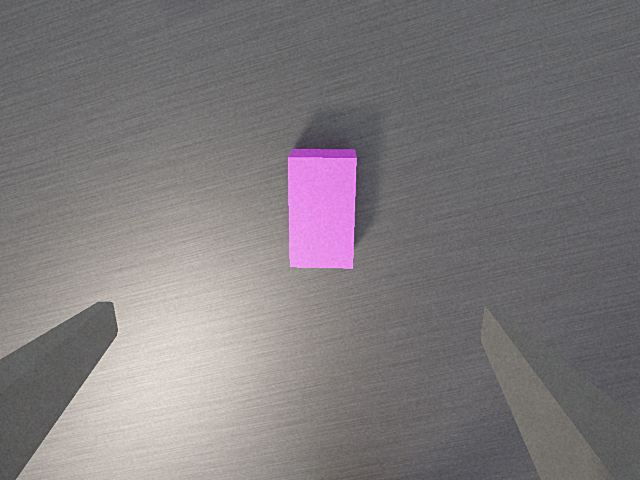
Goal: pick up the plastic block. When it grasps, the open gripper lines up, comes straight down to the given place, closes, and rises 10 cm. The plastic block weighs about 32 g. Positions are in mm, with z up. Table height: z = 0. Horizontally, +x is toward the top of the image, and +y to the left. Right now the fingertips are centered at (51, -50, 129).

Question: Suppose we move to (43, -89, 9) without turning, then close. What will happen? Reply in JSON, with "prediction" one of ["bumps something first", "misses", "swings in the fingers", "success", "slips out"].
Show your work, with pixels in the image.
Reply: Open fingertips: (308, 207) and (491, 208)
Their height above the table: 9 mm
Way in: a finger hits the plastic block at (306, 223).
Answer: {"prediction": "bumps something first"}

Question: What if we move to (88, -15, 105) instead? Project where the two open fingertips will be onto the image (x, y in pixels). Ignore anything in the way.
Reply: (8, 145) and (337, 145)

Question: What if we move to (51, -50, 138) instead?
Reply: (98, 335) and (493, 342)
